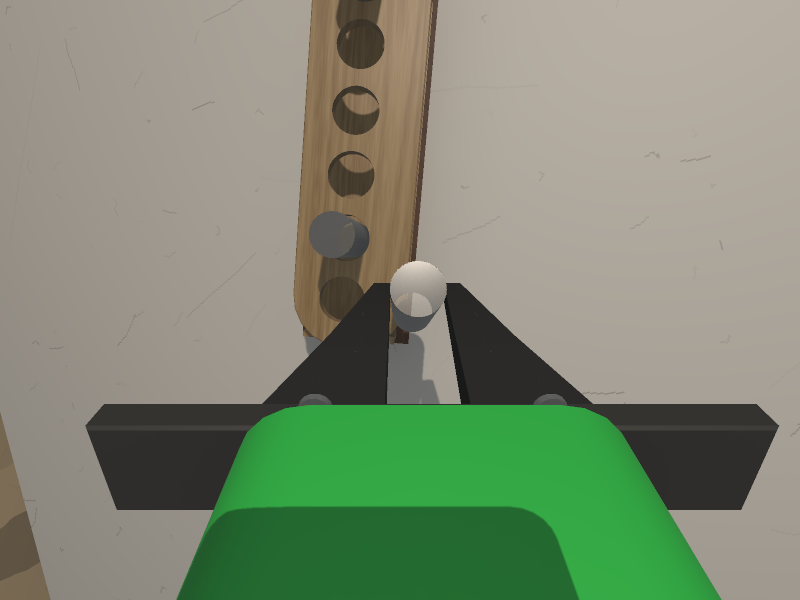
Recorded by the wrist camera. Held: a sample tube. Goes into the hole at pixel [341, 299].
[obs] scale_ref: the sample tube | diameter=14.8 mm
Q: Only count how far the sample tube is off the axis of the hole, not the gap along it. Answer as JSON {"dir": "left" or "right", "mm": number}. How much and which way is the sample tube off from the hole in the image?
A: {"dir": "right", "mm": 27.0}
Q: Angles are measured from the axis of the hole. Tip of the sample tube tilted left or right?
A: Left
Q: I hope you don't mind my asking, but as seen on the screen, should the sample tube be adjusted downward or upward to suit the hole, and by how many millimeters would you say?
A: Upward, 4.4 mm
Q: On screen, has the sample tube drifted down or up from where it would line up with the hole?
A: Down
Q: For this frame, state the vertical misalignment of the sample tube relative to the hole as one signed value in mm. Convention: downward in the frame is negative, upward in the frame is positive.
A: -4.4 mm
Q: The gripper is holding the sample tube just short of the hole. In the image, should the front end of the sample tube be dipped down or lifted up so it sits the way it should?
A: up
